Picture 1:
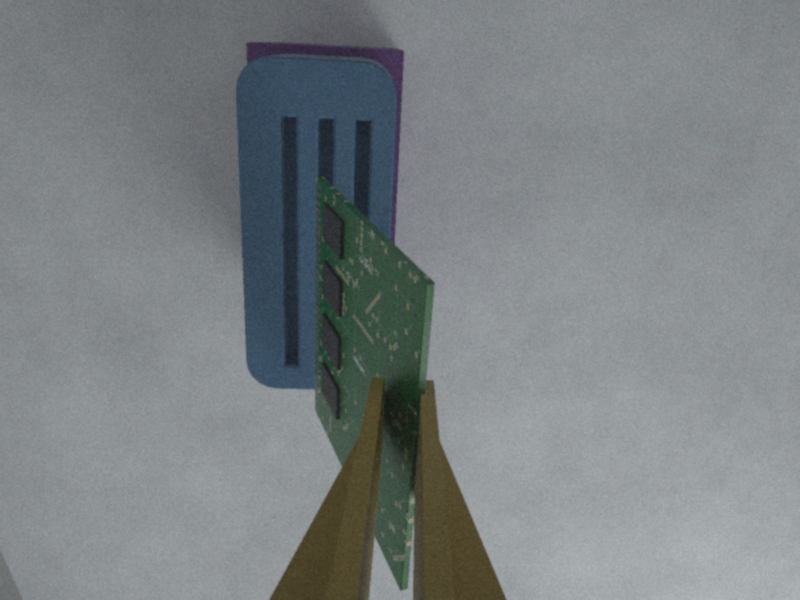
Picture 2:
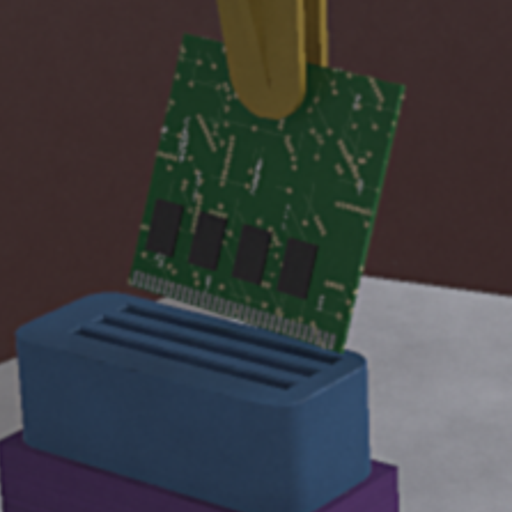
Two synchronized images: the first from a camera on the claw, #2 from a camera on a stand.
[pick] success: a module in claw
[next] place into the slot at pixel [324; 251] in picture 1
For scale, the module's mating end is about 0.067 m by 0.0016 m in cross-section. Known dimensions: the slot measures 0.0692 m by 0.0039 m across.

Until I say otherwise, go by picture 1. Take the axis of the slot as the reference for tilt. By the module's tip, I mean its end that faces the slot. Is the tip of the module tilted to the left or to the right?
The tip is tilted to the left.

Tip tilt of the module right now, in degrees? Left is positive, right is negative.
+20°

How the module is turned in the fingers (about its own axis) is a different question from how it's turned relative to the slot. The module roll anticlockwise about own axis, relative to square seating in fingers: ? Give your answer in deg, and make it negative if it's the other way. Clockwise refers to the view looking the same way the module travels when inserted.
-1

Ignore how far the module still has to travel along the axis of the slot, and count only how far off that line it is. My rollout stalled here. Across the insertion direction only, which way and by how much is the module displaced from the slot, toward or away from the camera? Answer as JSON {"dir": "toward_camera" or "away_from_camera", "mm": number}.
{"dir": "away_from_camera", "mm": 10.7}
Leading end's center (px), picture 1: (318, 302)
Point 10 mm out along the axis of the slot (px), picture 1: (321, 263)
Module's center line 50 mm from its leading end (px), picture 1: (385, 407)
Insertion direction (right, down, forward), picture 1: [-0.03, -0.37, 0.93]
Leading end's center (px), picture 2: (232, 317)
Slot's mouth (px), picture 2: (202, 344)
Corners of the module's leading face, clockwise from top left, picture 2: (131, 285), (135, 285), (339, 352), (335, 352)
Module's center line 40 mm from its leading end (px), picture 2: (267, 160)
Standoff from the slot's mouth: 9.7 mm
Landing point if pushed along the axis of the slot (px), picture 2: (233, 354)
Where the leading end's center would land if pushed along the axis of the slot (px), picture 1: (321, 288)

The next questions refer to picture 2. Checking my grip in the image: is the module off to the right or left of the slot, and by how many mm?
Right, 7.7 mm
